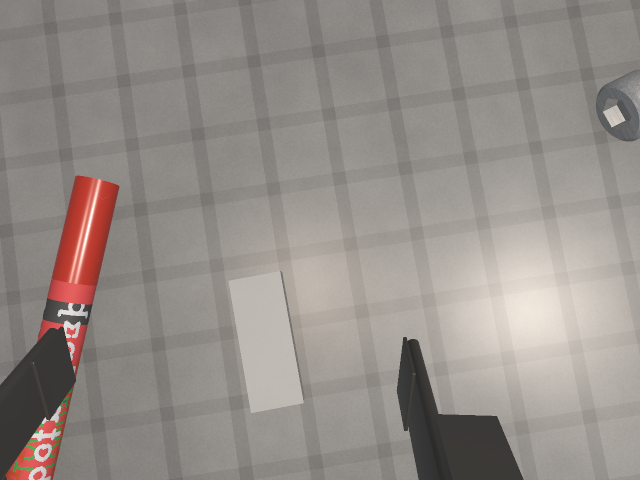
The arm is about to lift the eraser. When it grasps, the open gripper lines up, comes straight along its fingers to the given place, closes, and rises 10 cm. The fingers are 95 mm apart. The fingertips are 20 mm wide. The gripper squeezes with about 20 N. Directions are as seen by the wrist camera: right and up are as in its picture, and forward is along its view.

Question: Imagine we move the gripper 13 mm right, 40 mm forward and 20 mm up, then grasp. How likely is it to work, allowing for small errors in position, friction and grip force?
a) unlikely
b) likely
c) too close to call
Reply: c
